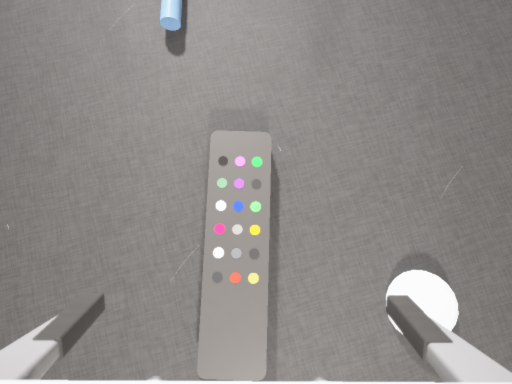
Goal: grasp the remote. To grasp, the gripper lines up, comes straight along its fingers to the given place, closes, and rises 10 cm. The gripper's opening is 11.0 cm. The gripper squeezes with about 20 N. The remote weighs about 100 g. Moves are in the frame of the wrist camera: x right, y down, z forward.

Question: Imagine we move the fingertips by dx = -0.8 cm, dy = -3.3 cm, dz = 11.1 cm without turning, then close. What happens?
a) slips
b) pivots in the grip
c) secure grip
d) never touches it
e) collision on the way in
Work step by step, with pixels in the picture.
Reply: Open fingertips: (162, 206) and (315, 207)
Their height above the table: 0.8 cm
Way in: clear.
The fingers overlap it by 1.1 cm from their tips.
Width at the pads: 4.3 cm
Once gripped, the pads press on it head-on.
Weight: about 100 g
Center of mass: (237, 247)
The pads can hold that.
Answer: c

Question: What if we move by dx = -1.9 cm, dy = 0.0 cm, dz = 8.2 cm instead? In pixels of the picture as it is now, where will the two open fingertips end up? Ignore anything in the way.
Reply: (133, 259) and (307, 260)

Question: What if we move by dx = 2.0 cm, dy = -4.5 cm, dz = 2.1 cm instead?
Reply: (169, 187) and (411, 190)

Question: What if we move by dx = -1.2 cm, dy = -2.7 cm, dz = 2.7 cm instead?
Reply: (105, 226) and (339, 228)

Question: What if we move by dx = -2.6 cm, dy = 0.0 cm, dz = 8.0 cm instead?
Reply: (121, 260) and (296, 261)
